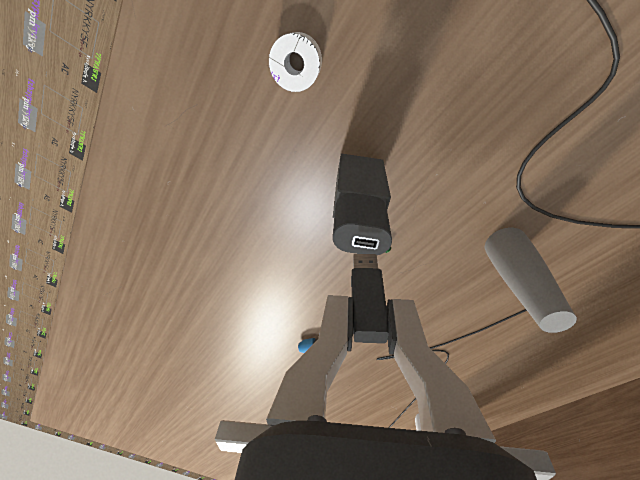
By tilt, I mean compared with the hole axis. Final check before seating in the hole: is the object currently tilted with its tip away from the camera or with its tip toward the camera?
It is tilted with its tip 7° toward the camera.

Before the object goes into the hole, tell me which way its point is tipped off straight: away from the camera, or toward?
Toward

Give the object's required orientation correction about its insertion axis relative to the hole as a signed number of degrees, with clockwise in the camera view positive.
7°

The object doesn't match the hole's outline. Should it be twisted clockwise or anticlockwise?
clockwise
